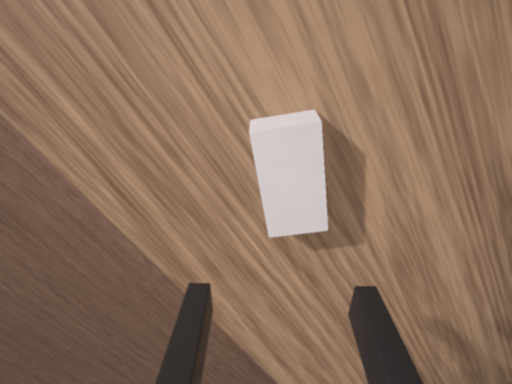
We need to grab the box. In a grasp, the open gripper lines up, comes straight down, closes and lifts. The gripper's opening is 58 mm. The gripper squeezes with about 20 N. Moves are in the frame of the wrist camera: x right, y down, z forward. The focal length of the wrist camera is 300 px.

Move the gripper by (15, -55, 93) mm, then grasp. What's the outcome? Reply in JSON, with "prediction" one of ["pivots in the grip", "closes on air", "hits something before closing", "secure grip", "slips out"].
{"prediction": "secure grip"}
